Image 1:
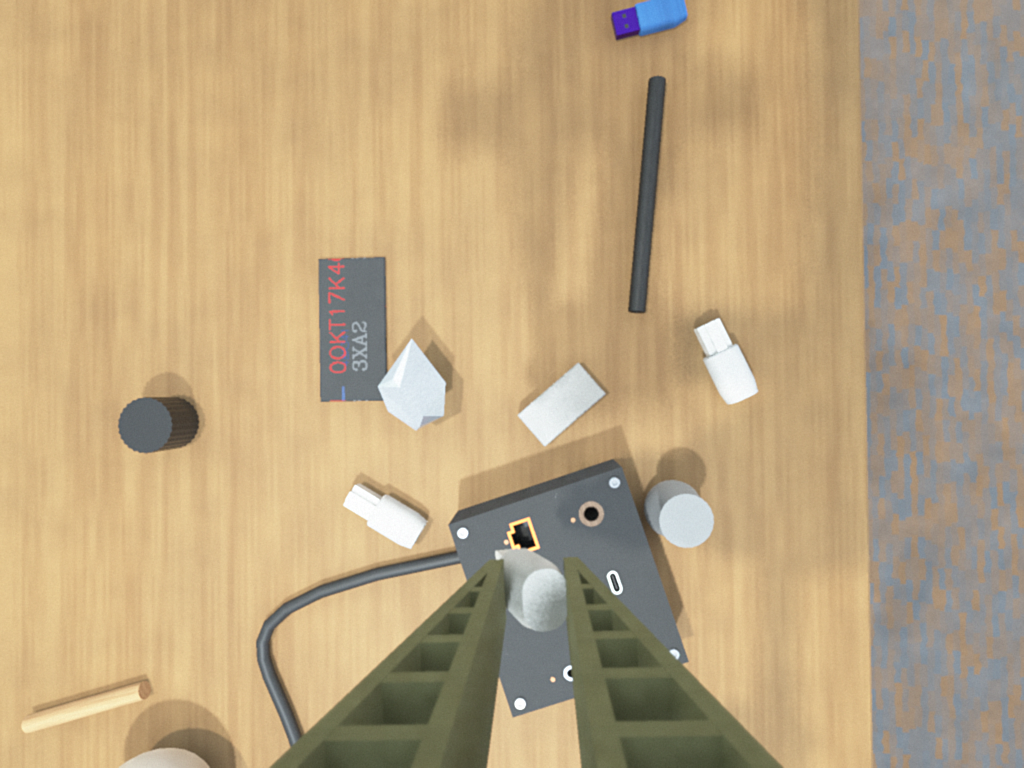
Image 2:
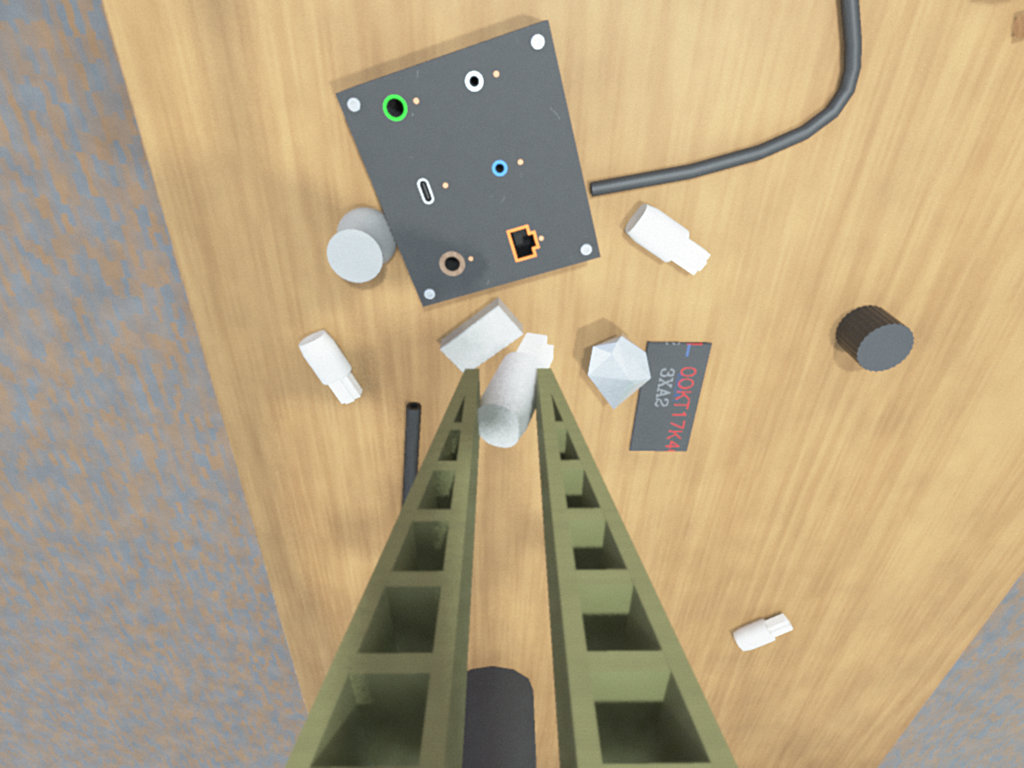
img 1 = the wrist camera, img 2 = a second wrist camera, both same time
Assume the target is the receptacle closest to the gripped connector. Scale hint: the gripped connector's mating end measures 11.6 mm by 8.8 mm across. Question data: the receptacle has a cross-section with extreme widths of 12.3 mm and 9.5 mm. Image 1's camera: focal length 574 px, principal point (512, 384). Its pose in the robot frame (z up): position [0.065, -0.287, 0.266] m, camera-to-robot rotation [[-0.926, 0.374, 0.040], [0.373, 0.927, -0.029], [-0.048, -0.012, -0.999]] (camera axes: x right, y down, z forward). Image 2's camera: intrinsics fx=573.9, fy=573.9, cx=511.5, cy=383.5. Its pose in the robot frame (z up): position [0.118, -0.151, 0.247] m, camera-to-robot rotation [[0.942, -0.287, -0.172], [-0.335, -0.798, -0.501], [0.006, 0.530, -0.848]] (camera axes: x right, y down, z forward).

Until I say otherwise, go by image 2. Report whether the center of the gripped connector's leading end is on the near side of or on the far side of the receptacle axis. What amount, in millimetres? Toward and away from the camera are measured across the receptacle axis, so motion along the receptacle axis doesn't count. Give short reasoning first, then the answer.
Image 2: tip at (536, 349), receptacle at (521, 243)
Image 1: tip at (506, 568), receptacle at (524, 535)
Let g be the gap along the axis, d the offset away from image 2's camera, and s the offset to the right in image 2
s ≈ 2.5 mm
In image 2 it looks 33.7 mm out along the axis: 0.31 g + 0.95 d - 0.02 s = 33.7
In image 1 it looks 10.5 mm out along the axis: 0.25 g - 0.94 d + 0.22 s = 10.5
Solving: g = 77.9 mm, d = 10.1 mm
So: 10.1 mm to the far side

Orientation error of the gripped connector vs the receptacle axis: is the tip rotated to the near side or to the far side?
near side

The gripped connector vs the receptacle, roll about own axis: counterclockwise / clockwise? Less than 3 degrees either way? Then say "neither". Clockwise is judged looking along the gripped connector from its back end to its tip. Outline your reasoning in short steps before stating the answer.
Across its tip, its midline runs from (524, 347) to (549, 351)
Matched to the receptacle, that would run from (524, 350) to (549, 347)
So it's rolled about 16° clockwise
So: clockwise
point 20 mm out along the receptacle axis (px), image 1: (523, 548)
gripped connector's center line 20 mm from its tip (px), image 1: (523, 582)
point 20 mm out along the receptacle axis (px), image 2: (522, 259)
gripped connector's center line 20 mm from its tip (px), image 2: (519, 384)
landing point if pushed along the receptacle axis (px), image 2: (529, 264)
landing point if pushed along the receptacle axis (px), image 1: (516, 515)

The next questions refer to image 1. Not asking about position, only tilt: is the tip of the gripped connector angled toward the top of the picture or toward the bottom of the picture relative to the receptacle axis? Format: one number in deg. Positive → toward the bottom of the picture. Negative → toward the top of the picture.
5

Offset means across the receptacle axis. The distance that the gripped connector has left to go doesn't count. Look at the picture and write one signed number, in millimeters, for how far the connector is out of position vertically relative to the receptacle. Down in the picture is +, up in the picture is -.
-9.4 mm

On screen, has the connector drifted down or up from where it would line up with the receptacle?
Up
